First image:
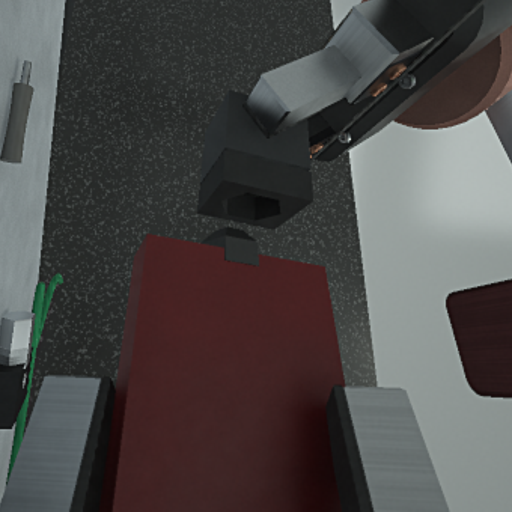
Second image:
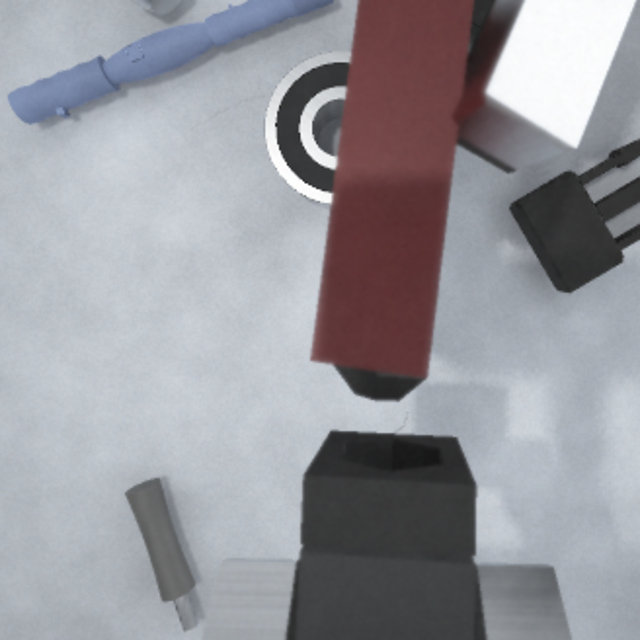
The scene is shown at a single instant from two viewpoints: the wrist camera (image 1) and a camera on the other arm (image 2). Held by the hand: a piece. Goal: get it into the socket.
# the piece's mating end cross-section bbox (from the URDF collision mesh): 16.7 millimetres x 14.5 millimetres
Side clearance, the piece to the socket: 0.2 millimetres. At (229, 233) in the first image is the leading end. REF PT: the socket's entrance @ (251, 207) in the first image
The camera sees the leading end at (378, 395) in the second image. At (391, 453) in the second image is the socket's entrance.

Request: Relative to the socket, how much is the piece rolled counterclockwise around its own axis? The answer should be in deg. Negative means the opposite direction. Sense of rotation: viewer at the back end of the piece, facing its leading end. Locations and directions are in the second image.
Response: -2
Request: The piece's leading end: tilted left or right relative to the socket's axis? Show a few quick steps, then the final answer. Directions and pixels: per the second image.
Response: Leading end at (378, 395)
50 mm back along its center line: (416, 91)
If it were straight, that would be at (388, 93)
The difference has a component of 28.3 px right
At about 6.01 px/mm, that's 28.3 / 6.01 = 4.7 mm
Its back end leans asin(4.7 / 50) = 5° that way, so its leading end points left
Answer: Left
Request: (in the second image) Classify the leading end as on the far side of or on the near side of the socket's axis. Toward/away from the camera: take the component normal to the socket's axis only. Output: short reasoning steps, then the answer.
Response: The second image: leading end at (378, 395), socket at (391, 453)
The first image: leading end at (229, 233), socket at (251, 207)
Let g be the gap along the axis, d the offset away from the second image's camera, and s the offset to the right in the second image
s ≈ -2.4 mm
In the second image it looks 8.5 mm out along the axis: 0.96 g + 0.26 d = 8.5
In the first image it looks -5.5 mm across the axis (right is positive): -0.93 d + 0.36 s = -5.5
Solving: g = 7.5 mm, d = 5.0 mm
Answer: Far side
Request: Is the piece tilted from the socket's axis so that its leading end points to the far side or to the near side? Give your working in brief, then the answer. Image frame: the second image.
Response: Leading end at (378, 395)
50 mm back along its center line: (416, 91)
If it were straight, that would be at (388, 93)
The difference has a component of 4.7 px to the near side
At about 2.6 px/mm, that's 4.7 / 2.6 = 1.8 mm
Its back end leans asin(1.8 / 50) = 2° that way, so its leading end points to the far side
Answer: Far side
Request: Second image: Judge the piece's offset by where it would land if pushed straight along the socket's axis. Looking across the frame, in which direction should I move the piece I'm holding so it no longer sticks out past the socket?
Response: To the right.
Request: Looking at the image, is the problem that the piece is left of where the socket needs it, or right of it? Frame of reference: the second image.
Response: It's left of it.
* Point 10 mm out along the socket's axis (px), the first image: (250, 243)
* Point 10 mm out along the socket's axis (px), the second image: (393, 384)
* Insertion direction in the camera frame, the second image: [-0.04, 1.00, -0.08]
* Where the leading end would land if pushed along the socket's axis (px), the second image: (376, 443)
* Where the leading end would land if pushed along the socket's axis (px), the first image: (230, 207)
